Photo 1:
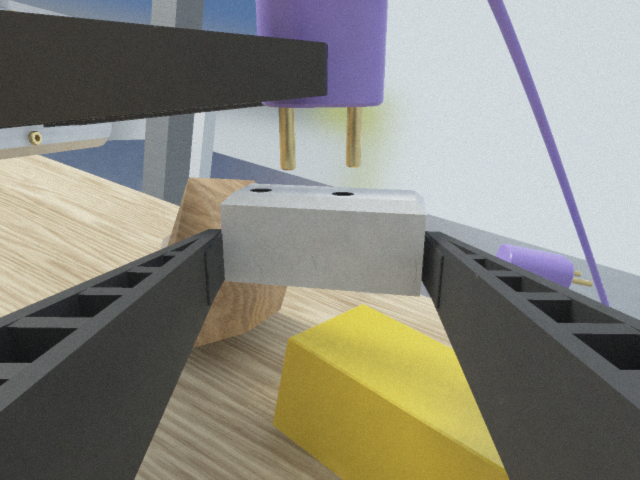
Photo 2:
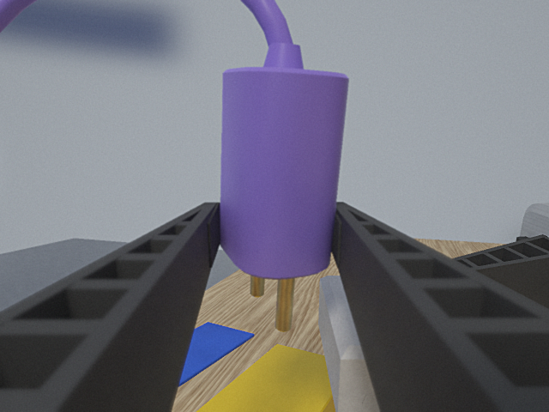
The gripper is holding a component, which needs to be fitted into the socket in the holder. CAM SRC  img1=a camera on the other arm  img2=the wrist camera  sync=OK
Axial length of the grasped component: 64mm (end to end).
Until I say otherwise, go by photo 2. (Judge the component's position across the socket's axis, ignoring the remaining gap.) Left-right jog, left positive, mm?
-28 mm

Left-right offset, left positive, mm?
28 mm

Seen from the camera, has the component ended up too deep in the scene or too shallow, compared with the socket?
Too shallow

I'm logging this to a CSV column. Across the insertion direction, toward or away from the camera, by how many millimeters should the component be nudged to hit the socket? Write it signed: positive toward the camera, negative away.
-4

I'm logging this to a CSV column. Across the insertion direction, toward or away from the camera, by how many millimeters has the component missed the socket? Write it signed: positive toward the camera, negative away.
4

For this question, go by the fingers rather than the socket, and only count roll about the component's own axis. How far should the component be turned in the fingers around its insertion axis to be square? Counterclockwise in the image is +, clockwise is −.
-23°

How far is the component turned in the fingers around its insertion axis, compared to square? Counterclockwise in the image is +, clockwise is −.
23°

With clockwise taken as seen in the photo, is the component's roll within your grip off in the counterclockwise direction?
Yes

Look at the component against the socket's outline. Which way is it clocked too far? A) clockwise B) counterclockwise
B

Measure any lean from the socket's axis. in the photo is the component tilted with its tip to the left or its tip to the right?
left
